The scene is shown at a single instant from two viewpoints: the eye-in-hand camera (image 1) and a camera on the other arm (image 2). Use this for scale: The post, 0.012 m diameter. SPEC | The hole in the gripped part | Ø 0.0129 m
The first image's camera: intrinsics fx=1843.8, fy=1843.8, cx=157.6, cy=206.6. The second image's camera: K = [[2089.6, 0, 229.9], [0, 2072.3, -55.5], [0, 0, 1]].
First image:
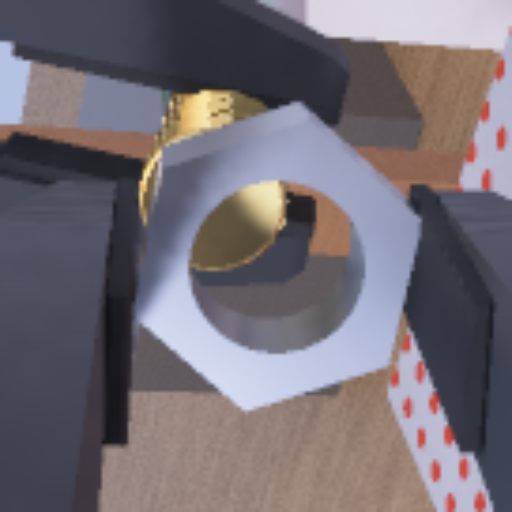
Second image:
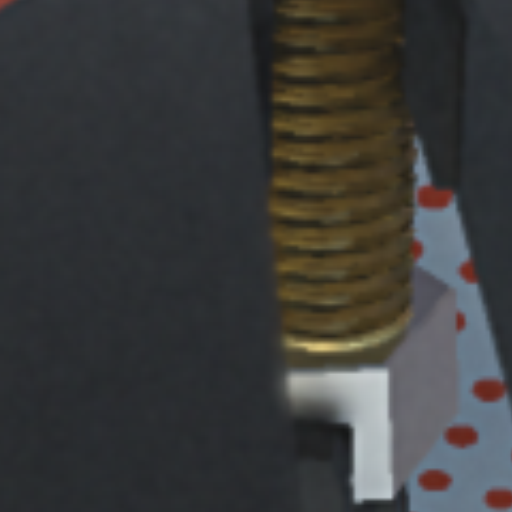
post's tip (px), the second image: [323, 313]
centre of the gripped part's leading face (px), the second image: [294, 296]
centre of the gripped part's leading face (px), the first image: [268, 238]
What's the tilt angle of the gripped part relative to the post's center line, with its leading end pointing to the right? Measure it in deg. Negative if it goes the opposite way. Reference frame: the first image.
-5
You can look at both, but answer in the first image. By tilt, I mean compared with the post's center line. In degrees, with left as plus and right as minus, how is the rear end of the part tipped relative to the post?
-5°
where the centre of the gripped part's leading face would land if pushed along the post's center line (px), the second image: [294, 281]
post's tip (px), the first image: [212, 201]
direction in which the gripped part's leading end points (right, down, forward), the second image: [-0.06, -0.94, -0.34]
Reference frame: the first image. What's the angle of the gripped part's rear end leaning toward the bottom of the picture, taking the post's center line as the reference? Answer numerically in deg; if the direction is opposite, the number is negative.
-3
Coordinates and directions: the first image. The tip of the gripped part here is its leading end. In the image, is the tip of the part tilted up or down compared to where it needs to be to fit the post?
down
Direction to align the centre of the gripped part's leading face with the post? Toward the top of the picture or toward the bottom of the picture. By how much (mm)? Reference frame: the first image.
up, 2.7 mm
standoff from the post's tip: 1.1 mm
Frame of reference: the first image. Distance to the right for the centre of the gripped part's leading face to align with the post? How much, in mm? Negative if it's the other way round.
-4.5
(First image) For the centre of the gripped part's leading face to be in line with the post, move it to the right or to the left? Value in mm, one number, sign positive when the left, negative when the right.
4.5
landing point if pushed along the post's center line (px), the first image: [269, 235]
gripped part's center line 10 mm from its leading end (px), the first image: [276, 267]
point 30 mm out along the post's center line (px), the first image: [186, 316]
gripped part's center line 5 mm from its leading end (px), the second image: [297, 359]
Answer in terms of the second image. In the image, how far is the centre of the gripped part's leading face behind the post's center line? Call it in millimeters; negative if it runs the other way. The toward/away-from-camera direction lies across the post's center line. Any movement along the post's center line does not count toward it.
4.8
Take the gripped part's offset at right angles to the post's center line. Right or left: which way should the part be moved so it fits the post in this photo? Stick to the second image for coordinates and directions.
right
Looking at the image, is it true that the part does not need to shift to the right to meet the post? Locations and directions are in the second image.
No
